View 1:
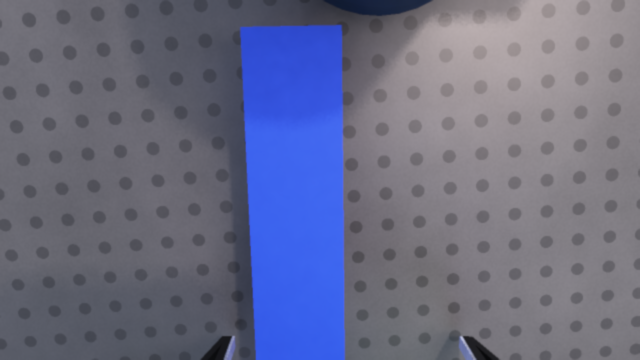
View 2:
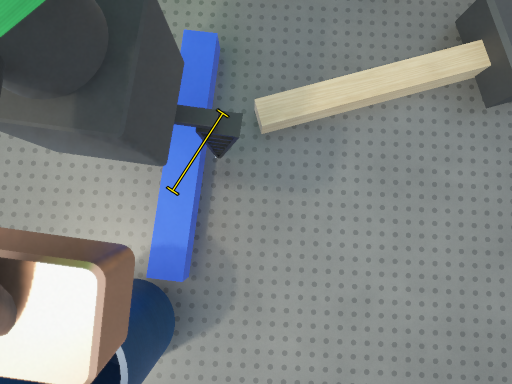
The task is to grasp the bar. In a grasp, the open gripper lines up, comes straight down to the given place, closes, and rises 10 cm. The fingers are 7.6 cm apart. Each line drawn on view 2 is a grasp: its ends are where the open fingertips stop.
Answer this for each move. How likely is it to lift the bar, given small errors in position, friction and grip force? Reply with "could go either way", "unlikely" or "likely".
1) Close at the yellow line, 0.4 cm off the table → unlikely
